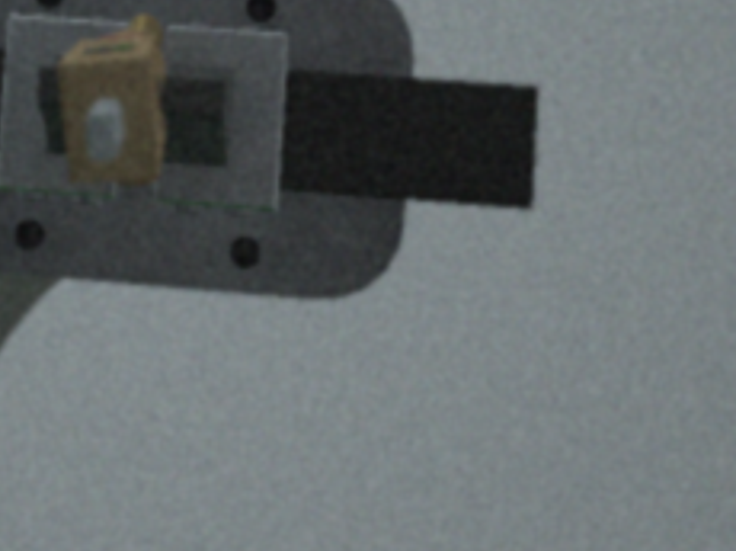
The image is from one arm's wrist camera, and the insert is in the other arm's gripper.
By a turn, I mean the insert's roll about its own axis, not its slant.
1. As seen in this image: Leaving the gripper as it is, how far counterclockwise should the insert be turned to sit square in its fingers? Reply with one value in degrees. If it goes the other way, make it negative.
-8.9
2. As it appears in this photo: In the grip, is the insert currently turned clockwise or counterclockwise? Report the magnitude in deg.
Counterclockwise, 8.9 deg
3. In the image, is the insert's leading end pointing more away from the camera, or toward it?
Toward
